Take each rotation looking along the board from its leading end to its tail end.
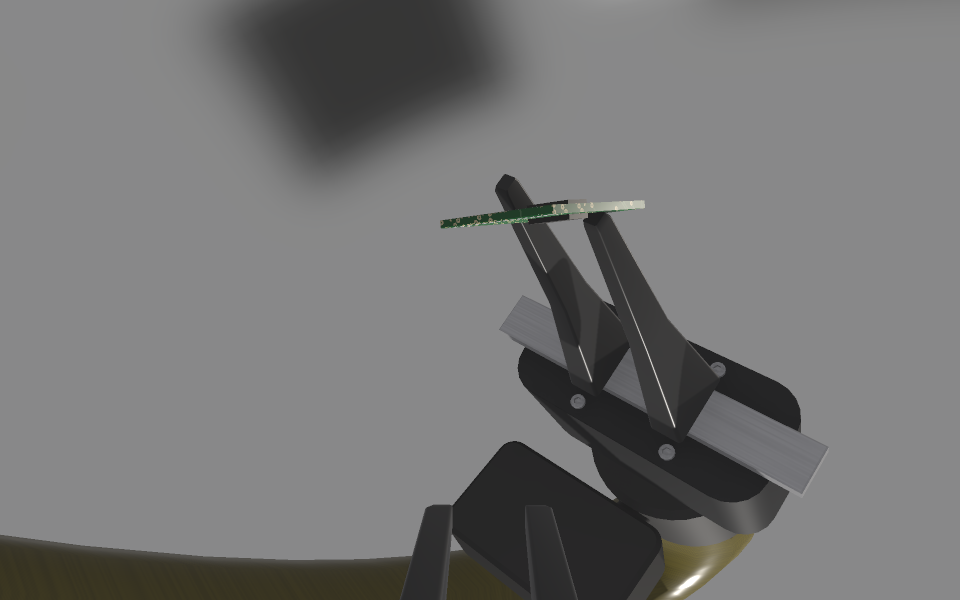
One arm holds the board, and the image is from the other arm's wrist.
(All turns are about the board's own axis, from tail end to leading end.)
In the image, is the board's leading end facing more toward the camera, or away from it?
toward

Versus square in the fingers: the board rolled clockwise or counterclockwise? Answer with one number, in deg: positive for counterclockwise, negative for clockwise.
25

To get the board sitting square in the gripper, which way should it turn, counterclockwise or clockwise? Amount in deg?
25° clockwise
